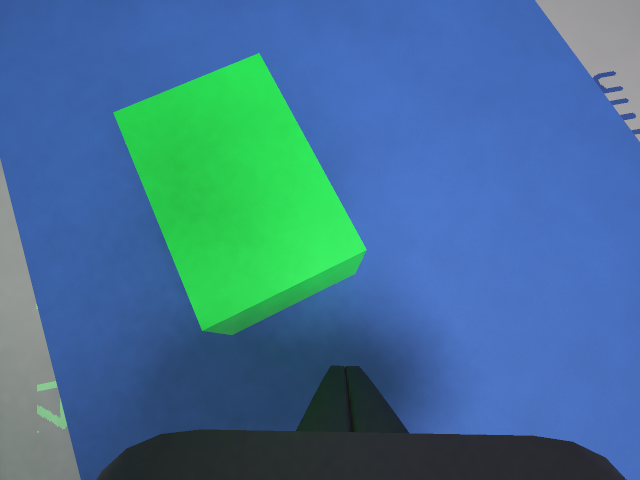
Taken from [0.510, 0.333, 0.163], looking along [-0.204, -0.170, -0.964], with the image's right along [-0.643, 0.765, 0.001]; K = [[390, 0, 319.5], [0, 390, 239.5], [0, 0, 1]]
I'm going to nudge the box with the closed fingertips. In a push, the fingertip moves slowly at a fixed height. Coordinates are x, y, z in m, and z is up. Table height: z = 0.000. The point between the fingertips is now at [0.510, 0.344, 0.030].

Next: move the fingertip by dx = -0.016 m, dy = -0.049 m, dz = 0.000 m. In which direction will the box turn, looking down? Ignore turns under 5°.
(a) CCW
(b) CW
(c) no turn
c

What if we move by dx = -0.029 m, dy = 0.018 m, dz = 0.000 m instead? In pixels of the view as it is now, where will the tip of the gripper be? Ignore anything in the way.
[442, 336]

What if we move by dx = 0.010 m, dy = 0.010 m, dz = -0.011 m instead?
[346, 413]

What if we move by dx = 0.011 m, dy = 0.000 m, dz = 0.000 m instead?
[322, 398]

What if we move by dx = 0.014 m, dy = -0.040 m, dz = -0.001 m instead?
[227, 323]

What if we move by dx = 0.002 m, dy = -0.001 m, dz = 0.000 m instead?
[337, 372]
